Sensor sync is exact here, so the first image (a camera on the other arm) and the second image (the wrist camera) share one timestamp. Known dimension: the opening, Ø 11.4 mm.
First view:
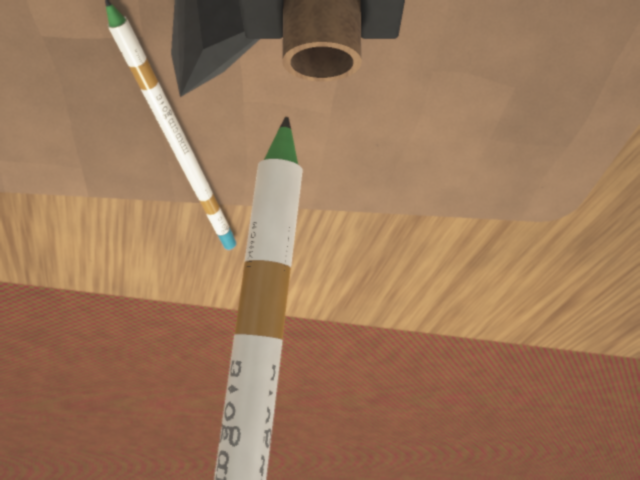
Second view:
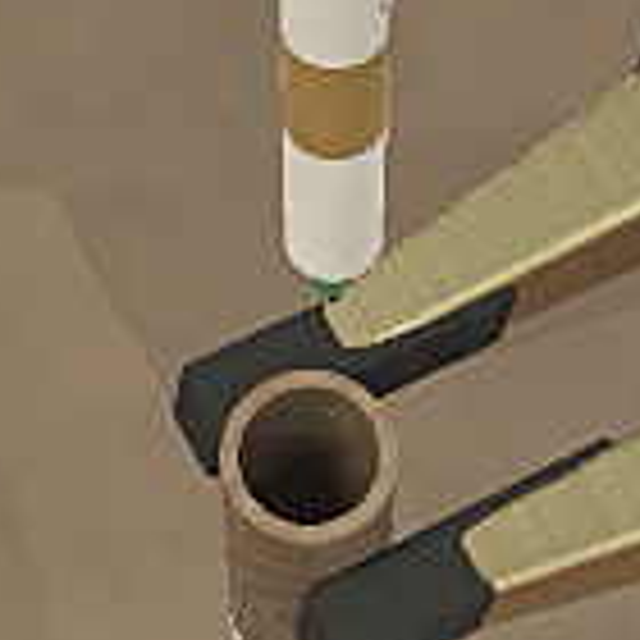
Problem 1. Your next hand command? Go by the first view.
Tilt the held pen's back end 6 degrees right and 3 degrees away from the camera, pivoting on its leading end. Shift the held pen 6.0 mm right and 5.2 mm away from the camera. Then push it straight in.
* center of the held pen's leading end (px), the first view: (286, 117)
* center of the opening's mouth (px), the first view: (321, 63)
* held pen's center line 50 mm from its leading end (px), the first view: (246, 431)
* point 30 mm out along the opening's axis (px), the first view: (321, 225)
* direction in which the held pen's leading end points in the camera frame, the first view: [0.10, -0.96, 0.25]
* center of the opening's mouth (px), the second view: (309, 454)
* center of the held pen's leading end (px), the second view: (332, 299)
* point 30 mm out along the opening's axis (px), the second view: (310, 303)
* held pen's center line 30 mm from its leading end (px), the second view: (334, 78)
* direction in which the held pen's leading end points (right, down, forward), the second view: [-0.02, 0.67, 0.74]
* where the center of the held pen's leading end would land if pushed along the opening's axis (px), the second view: (331, 362)
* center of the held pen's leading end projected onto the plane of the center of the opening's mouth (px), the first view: (287, 47)
